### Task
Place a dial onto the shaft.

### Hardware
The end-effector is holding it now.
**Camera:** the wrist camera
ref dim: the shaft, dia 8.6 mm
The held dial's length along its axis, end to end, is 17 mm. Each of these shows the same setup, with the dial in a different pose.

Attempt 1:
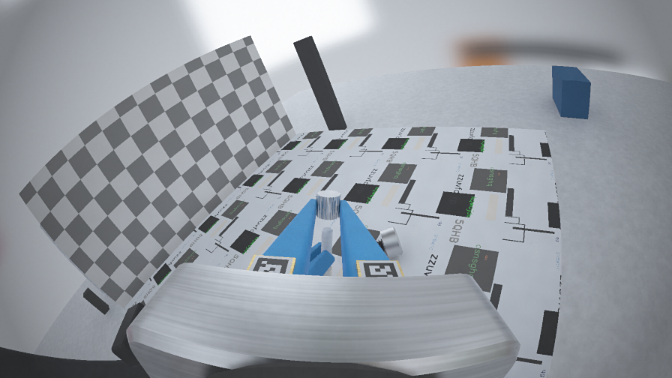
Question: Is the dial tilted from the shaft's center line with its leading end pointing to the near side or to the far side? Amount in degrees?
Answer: 0°
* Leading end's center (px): (327, 215)
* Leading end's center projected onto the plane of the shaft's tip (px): (327, 229)

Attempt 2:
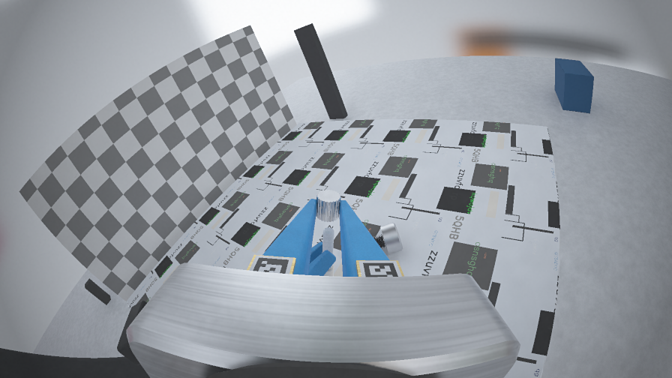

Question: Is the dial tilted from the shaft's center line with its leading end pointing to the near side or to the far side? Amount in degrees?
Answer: 10° to the far side
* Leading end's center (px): (327, 215)
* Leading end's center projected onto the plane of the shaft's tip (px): (326, 228)

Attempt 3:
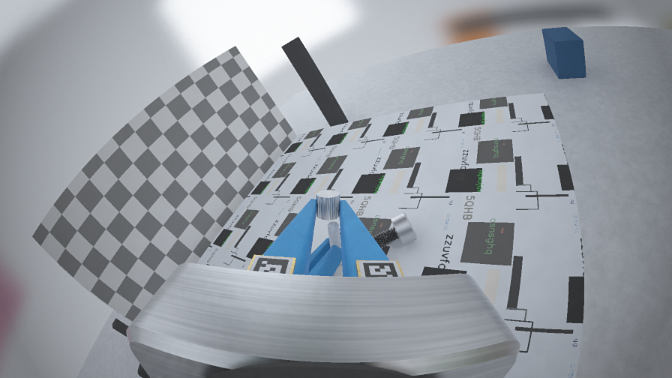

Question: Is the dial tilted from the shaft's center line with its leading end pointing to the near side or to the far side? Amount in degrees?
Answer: 1° to the far side
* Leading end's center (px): (328, 215)
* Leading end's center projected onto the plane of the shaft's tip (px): (329, 222)

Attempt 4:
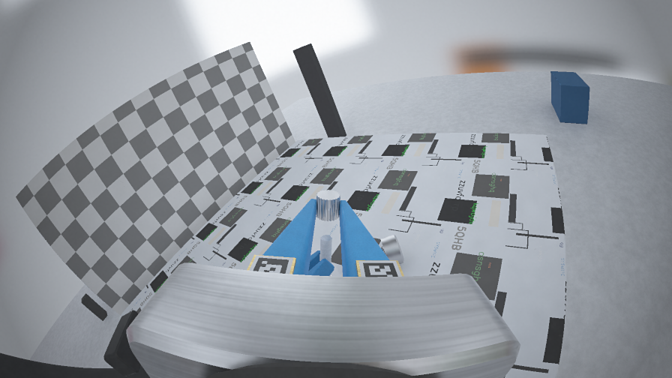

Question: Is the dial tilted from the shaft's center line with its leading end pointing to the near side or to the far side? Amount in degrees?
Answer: 9° to the far side
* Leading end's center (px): (327, 215)
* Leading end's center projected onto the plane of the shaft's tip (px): (327, 231)

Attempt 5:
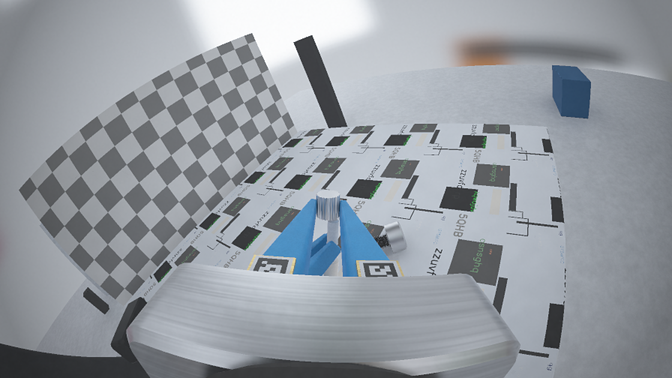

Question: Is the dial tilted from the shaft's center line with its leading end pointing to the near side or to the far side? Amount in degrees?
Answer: 2° to the far side
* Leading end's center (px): (328, 215)
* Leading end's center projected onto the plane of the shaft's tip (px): (328, 219)

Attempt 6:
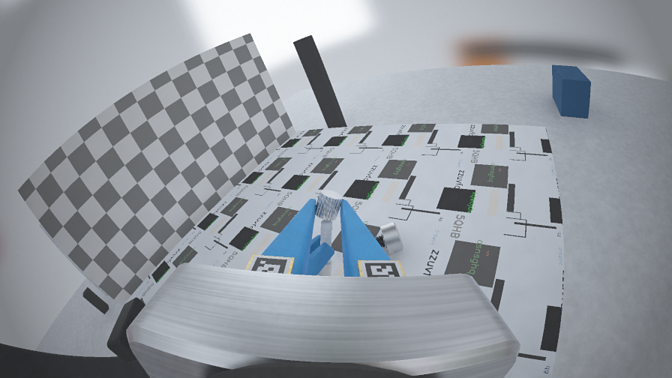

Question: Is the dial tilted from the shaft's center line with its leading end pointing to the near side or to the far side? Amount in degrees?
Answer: 1° to the far side
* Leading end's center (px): (325, 215)
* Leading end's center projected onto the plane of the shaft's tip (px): (324, 220)

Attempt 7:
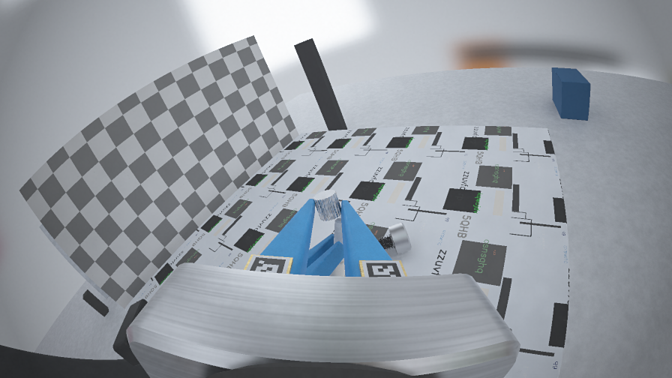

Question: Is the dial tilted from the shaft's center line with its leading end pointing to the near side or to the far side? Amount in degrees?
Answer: 4° to the far side
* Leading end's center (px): (331, 215)
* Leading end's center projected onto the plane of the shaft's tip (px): (331, 218)

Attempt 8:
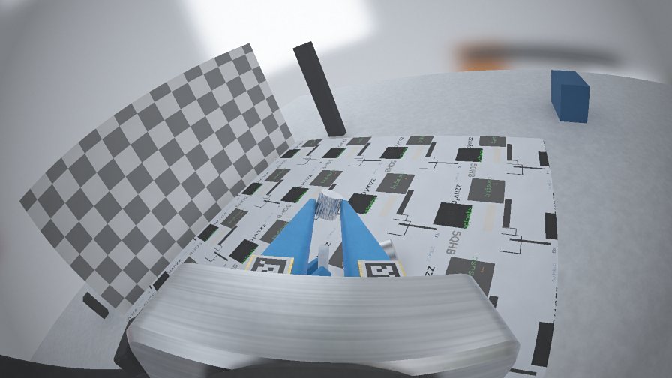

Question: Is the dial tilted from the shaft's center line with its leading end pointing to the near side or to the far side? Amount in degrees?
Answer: 1° to the far side
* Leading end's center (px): (324, 215)
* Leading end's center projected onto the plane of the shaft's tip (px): (323, 244)
